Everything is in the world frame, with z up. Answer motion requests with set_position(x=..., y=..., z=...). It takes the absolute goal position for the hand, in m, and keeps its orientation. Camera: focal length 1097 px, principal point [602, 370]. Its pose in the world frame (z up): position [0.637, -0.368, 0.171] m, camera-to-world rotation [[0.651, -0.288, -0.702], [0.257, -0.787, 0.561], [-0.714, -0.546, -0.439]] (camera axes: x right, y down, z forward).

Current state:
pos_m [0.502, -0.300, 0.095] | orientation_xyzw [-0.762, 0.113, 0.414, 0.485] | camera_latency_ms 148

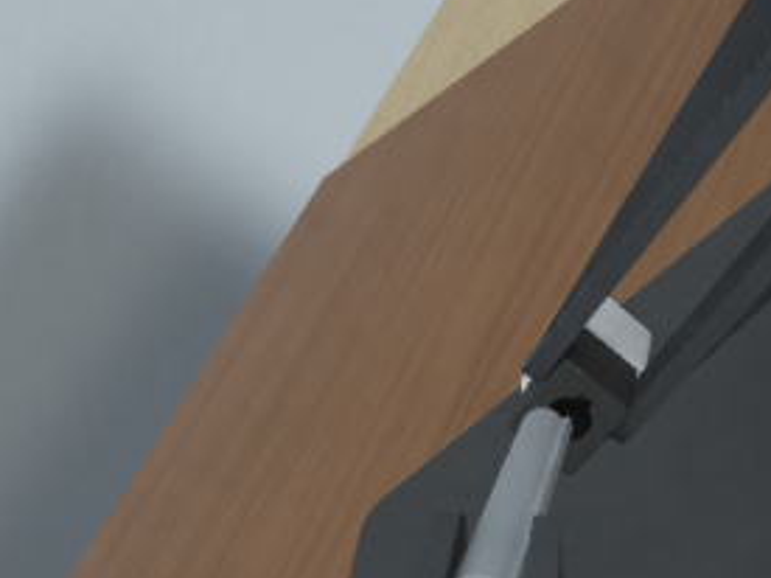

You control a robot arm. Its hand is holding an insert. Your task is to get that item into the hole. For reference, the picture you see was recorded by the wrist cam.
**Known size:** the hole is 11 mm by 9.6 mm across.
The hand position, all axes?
[0.502, -0.300, 0.095]

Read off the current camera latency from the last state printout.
148 ms

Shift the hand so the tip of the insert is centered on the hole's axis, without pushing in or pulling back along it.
set_position(x=0.503, y=-0.301, z=0.091)
